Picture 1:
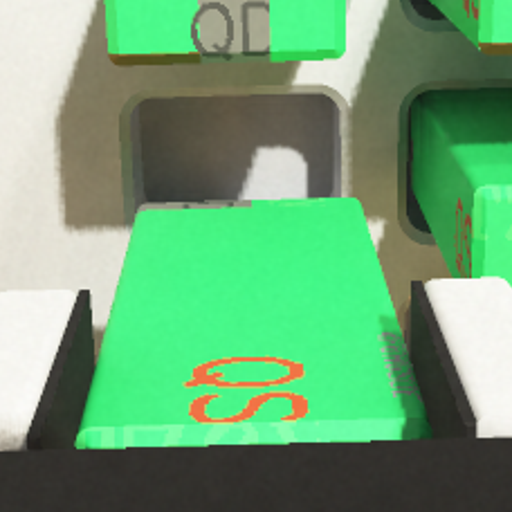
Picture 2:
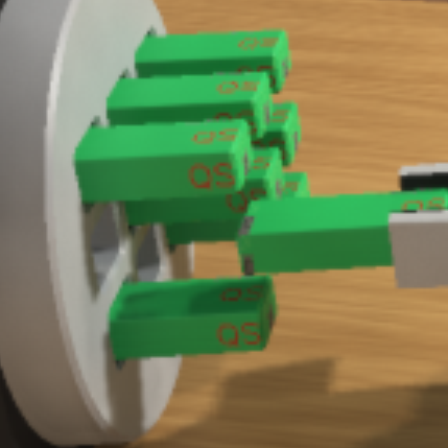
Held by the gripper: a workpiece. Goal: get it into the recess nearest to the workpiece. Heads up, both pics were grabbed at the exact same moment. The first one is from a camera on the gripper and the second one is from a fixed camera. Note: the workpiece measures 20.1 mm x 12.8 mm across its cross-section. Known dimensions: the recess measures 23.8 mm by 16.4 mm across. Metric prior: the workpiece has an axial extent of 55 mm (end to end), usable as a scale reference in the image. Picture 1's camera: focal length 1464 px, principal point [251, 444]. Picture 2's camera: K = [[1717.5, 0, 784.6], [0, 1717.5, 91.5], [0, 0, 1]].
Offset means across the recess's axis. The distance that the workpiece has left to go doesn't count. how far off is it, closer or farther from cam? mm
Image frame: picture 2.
farther, 1.8 mm
